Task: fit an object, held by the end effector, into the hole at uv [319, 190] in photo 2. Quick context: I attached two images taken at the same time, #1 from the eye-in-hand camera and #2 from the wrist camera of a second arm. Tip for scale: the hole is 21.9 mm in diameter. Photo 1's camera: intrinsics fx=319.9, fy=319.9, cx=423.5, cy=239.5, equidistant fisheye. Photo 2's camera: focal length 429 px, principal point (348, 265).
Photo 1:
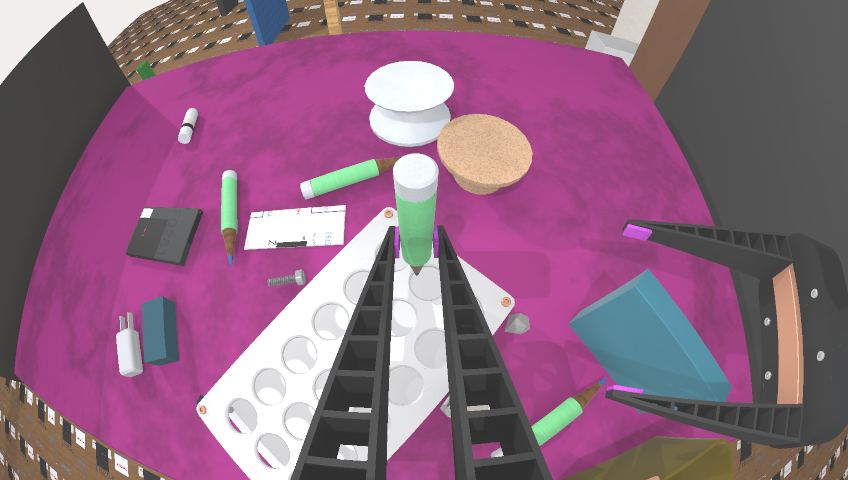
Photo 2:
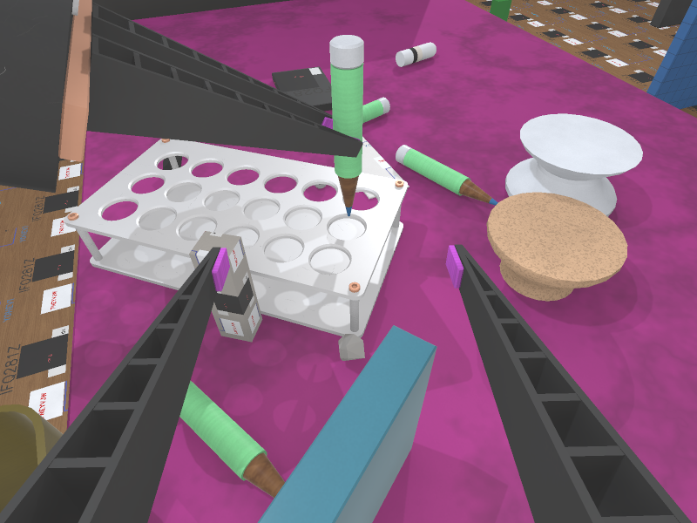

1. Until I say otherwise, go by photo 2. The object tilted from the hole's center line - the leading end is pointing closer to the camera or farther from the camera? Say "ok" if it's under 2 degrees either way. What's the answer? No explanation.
ok
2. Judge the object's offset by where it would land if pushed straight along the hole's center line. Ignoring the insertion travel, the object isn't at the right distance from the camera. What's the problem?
It's too close to the camera.
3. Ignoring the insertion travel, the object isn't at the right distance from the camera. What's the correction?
Move it farther from the camera.
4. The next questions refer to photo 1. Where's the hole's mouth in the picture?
(362, 286)
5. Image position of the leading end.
(416, 274)
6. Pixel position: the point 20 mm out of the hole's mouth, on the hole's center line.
(356, 275)
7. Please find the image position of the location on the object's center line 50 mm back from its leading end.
(416, 236)
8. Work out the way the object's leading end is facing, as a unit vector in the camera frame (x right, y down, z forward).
[-0.02, 0.45, 0.90]
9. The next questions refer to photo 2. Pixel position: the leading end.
(348, 215)
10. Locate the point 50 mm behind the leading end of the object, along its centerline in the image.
(347, 141)
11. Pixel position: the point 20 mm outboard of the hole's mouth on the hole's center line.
(317, 163)
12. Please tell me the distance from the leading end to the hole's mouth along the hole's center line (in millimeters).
1.8 mm
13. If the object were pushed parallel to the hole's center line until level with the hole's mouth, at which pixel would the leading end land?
(348, 217)
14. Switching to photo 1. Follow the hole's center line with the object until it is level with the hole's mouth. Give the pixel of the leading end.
(416, 275)
